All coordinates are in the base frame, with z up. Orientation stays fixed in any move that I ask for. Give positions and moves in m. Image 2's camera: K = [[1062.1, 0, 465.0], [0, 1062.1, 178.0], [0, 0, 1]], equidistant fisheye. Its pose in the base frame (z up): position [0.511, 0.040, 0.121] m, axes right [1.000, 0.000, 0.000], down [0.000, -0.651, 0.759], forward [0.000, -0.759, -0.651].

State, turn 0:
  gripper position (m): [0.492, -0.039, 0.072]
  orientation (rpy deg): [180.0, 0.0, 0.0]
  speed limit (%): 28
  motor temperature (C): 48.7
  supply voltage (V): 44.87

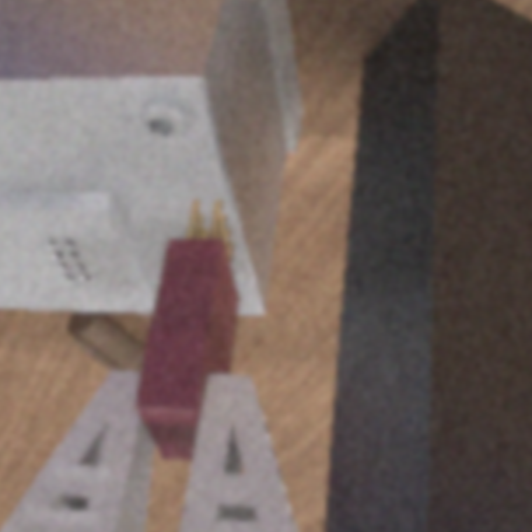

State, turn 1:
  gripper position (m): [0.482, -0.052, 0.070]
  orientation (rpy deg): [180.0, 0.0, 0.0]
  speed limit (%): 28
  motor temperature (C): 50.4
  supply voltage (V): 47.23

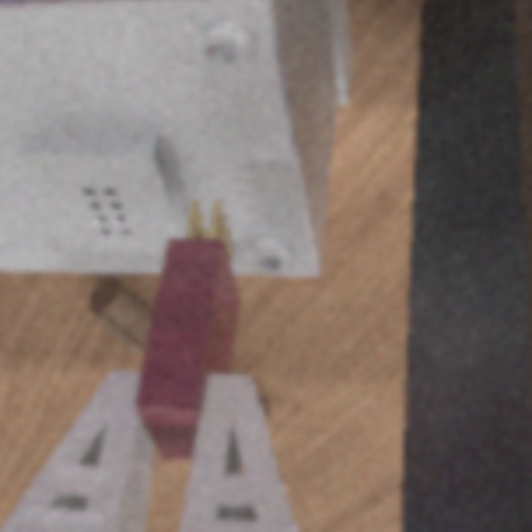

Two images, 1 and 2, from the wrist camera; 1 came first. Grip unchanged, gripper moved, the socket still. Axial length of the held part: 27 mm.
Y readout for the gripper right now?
-0.052
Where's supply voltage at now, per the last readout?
47.23 V
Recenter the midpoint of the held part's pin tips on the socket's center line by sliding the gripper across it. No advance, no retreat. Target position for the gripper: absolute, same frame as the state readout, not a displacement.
[0.468, -0.055, 0.070]
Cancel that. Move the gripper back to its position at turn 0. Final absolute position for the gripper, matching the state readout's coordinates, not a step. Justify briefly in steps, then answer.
Now at [0.482, -0.052, 0.070]
Move by [0.010, 0.013, 0.002]
x: 0.482 + 0.010 = 0.492
y: -0.052 + 0.013 = -0.039
z: 0.070 + 0.002 = 0.072
=> [0.492, -0.039, 0.072]
